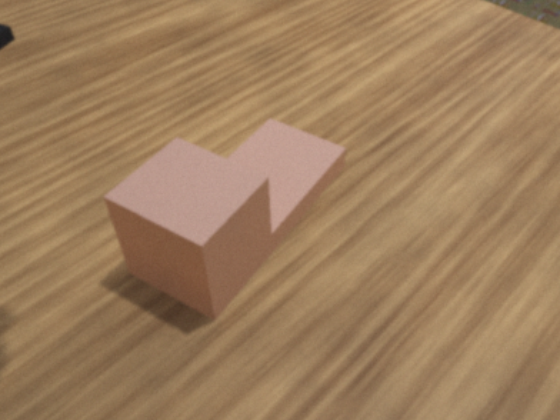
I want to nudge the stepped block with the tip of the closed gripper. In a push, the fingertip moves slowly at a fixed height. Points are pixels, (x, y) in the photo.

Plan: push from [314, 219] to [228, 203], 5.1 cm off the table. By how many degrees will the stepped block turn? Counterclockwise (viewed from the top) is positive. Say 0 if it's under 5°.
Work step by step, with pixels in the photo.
In the photo, it goes mostly left.
The center of mass is at [221, 210]. Projected to the push's height, it's at [216, 172].
The push's line passes below the center of mass.
Pushing left, below the center of mass, turns it clockwise.
Answer: -12
